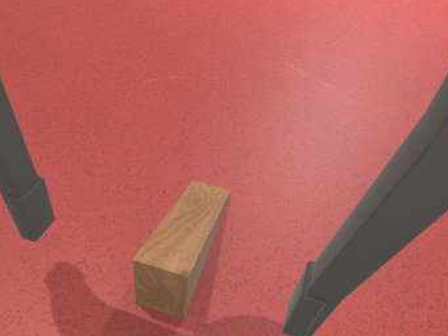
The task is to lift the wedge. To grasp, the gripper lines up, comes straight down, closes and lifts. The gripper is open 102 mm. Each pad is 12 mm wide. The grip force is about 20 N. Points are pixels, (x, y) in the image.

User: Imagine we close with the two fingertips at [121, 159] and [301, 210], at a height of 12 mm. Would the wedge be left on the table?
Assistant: Yes.
